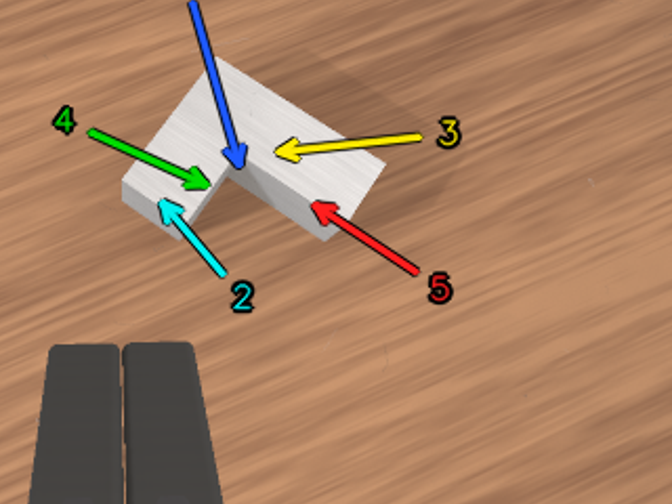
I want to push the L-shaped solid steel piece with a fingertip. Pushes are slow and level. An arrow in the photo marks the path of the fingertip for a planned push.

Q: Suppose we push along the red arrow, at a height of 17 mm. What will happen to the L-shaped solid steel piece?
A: It slides along with almost no turn.
